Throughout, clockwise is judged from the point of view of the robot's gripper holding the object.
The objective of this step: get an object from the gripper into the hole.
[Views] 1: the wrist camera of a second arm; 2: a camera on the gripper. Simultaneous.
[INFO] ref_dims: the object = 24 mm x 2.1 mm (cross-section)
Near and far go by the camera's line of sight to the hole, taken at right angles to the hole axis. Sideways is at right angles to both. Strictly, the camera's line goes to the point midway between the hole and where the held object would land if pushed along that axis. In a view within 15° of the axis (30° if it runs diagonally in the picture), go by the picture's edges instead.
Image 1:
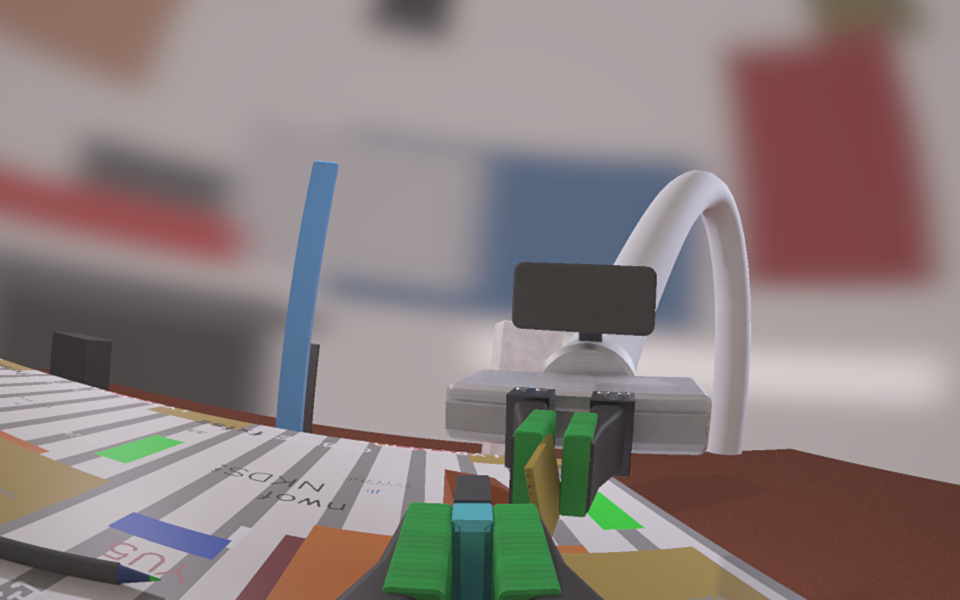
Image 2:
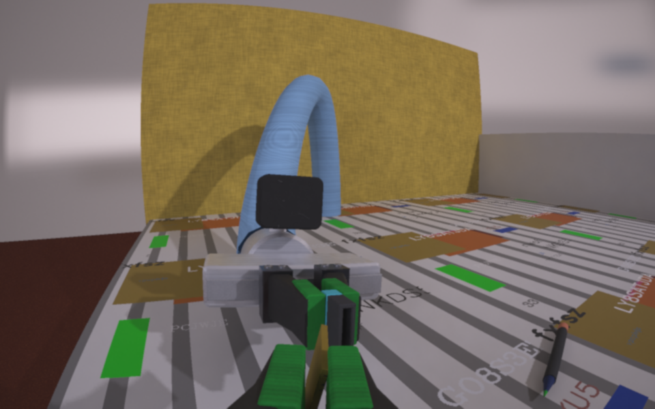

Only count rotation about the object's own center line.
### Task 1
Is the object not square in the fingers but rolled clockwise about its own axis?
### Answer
yes

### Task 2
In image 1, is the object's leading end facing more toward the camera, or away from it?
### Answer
toward

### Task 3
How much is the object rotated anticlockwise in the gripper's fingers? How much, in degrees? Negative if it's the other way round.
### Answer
-12.2
